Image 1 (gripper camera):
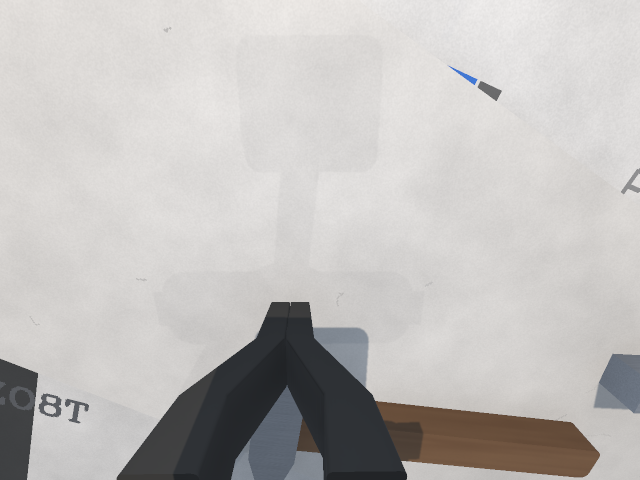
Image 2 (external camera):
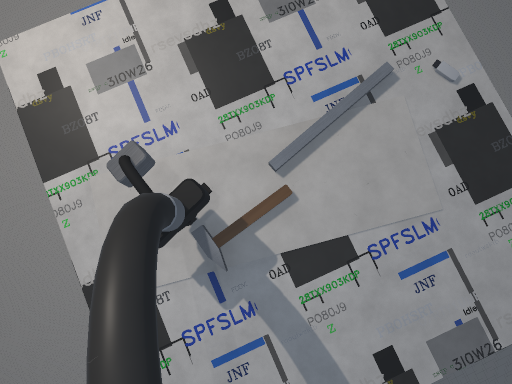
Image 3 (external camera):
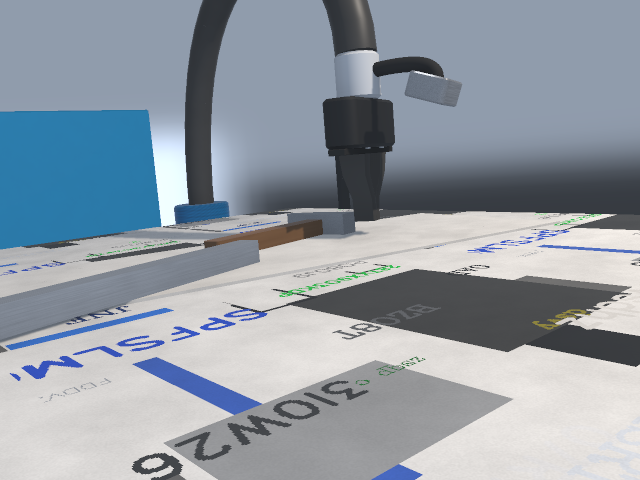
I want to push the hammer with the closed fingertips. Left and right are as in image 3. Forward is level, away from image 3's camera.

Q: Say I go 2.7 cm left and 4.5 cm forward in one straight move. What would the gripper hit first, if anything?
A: The hammer
